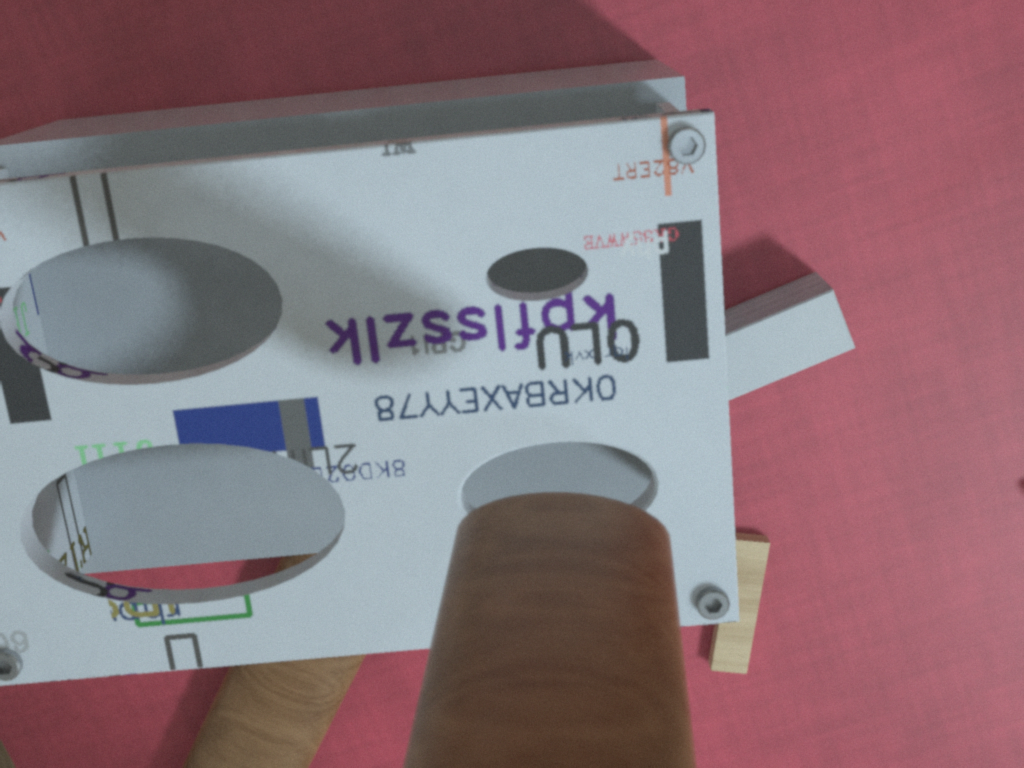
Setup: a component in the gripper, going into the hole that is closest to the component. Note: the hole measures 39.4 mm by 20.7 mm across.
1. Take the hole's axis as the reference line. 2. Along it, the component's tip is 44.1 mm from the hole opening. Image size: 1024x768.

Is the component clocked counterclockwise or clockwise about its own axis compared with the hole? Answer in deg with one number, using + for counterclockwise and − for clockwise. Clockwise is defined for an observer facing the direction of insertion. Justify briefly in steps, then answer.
Across its tip, its midline runs from (458, 534) to (668, 542)
Matched to the hole, that would run from (459, 545) to (668, 532)
So it's rolled about 6° clockwise
So: -6
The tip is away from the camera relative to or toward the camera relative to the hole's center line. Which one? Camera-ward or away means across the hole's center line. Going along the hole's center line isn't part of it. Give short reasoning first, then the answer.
Tip at (562, 538), hole at (557, 491)
Gap along the axis ≈ 44.1 mm
Pushed straight in, it lands at (555, 445)
Its miss has a component of 46.6 px toward the camera
Scale that way ≈ 4.64 px/mm
Offset = 46.6 / 4.64 = 10.0 mm
So: Toward
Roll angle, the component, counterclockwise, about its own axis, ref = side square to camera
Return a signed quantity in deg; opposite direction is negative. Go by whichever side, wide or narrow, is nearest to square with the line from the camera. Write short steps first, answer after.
Across its tip, its midline runs from (458, 534) to (668, 542)
Square to the camera, that would run from (458, 532) to (668, 545)
So it's rolled about 1° counterclockwise
So: 1
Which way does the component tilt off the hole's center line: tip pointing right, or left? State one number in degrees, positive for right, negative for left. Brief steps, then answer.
Tip at (562, 538)
50 mm back along its center line: (553, 716)
If it were straight, that would be at (576, 702)
The difference has a component of 24.5 px left
At about 7.72 px/mm, that's 24.5 / 7.72 = 3.2 mm
Its tail end leans asin(3.2 / 50) = 4° that way, so its tip points right
So: 4
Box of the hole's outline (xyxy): [461, 443, 654, 539]
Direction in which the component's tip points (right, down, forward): [0.06, -0.35, 0.94]
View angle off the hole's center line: 23 degrees
